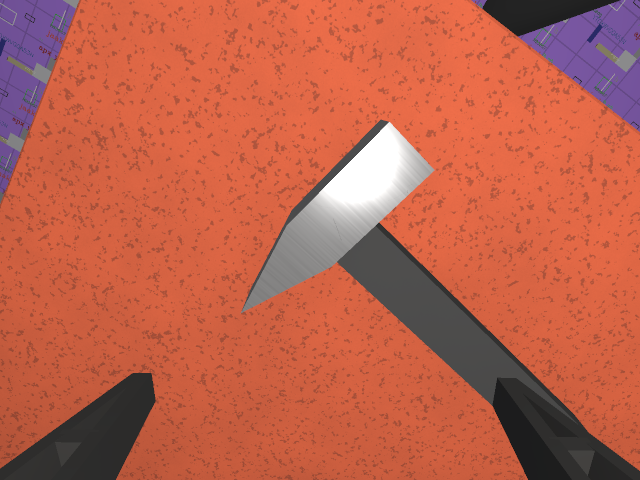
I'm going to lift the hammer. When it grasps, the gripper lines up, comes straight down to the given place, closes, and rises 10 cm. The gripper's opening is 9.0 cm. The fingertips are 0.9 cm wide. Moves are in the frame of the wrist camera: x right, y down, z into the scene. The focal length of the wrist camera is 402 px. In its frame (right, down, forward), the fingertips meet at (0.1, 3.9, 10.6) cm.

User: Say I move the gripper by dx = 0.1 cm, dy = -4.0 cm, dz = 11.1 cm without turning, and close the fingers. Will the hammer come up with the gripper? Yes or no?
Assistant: No

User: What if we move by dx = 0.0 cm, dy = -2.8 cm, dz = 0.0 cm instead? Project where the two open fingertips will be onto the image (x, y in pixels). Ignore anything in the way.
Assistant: (153, 280) and (494, 284)

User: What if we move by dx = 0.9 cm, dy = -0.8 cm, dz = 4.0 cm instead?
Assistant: (224, 324) and (471, 327)

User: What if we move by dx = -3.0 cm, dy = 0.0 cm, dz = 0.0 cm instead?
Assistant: (39, 387) and (379, 391)

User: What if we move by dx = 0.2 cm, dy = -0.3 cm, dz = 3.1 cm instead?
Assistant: (197, 343) and (461, 347)
